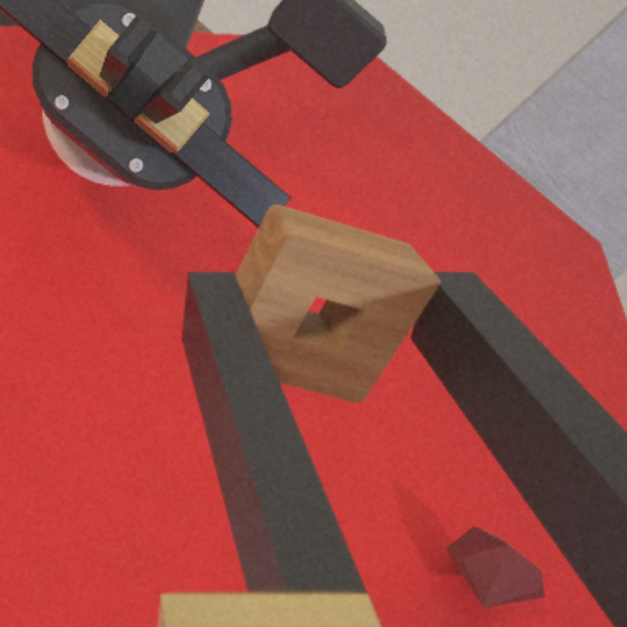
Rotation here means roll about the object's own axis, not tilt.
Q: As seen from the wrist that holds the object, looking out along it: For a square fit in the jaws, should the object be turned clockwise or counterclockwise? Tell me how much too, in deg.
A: counterclockwise, 18°

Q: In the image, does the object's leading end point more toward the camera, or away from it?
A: away
